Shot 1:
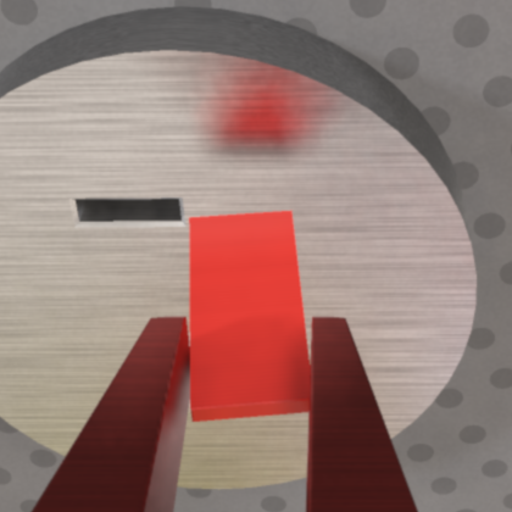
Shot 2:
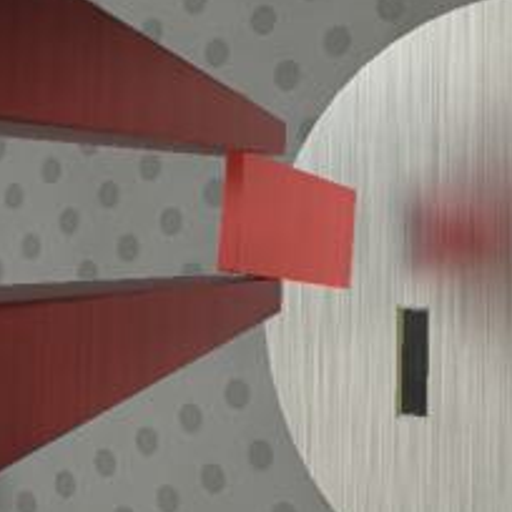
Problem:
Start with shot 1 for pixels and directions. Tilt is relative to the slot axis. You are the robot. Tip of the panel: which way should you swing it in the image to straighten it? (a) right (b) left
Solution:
a

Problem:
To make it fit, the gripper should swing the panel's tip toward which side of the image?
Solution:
Right

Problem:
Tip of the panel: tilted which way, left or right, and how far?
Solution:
8° to the left

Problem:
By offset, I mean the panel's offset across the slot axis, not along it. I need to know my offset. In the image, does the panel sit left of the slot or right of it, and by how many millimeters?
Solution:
Right of it, 17 mm

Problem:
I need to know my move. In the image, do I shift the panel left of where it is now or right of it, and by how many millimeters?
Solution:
Left of it, 17 mm

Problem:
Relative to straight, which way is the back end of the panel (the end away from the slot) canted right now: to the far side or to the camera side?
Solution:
Far side

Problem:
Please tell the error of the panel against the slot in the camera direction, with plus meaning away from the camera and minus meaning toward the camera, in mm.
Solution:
-11 mm

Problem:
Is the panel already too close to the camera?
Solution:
Yes
